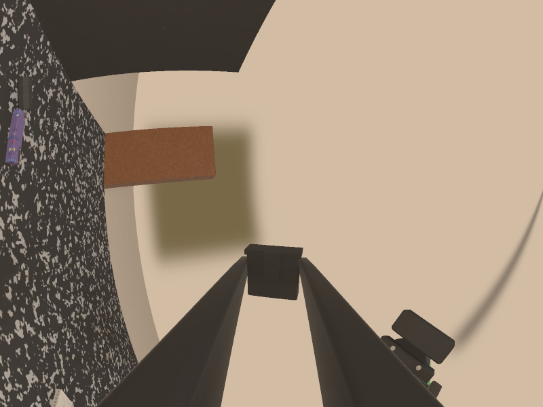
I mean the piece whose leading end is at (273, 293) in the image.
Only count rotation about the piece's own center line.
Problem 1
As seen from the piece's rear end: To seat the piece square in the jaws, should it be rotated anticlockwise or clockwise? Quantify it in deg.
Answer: 11° anticlockwise
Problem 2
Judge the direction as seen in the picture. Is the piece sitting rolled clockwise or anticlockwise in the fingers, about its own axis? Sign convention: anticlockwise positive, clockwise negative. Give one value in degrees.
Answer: -11
